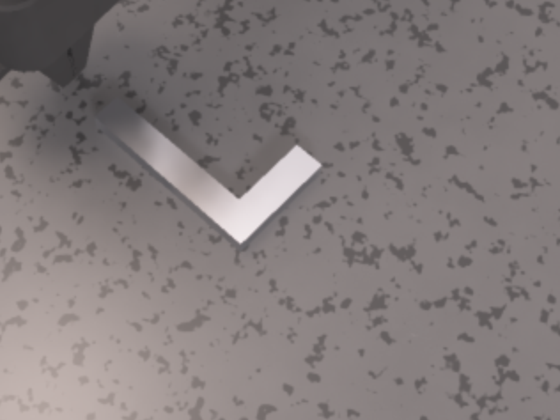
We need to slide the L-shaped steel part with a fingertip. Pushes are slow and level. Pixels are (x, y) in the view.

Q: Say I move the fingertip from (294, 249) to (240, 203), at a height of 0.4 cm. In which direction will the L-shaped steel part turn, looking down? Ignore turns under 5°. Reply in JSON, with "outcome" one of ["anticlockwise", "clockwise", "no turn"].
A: {"outcome": "no turn"}
